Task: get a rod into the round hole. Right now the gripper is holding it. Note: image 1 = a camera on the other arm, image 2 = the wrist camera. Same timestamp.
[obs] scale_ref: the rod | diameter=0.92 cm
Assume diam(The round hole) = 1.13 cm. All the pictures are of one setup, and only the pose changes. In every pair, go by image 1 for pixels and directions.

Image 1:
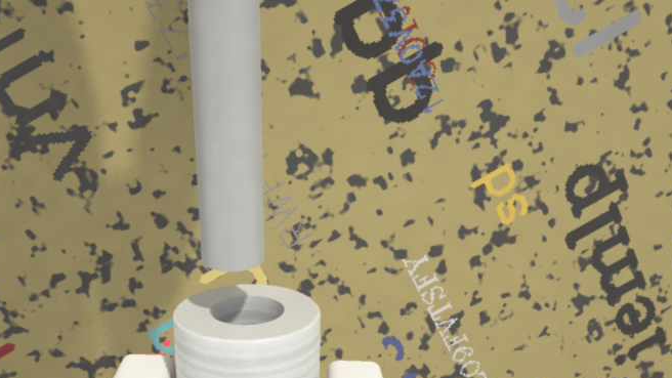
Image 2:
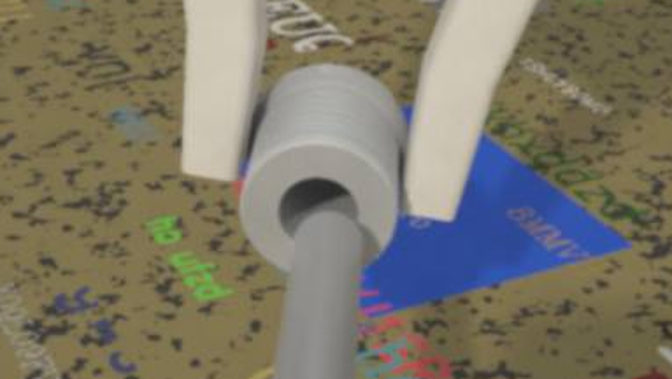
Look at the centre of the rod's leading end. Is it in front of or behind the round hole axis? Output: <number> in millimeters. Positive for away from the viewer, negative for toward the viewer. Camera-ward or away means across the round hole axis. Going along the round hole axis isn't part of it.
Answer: -0.2
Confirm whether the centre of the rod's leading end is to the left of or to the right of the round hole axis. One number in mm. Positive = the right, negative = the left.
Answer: -1.9
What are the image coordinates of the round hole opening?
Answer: (247, 309)
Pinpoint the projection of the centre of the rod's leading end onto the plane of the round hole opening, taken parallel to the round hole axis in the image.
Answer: (234, 310)

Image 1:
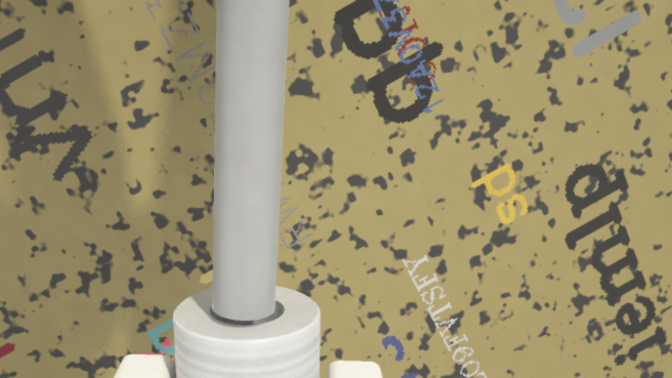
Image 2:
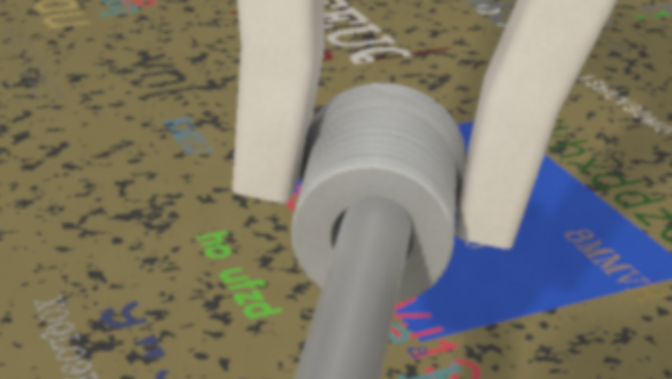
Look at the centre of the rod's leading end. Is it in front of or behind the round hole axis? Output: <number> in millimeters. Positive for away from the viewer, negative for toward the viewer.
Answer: -2.8
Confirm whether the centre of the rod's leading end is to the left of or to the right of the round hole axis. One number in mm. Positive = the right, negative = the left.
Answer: -0.5
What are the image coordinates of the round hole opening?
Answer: (247, 309)
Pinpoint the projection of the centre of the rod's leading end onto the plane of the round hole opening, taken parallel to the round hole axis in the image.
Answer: (243, 317)
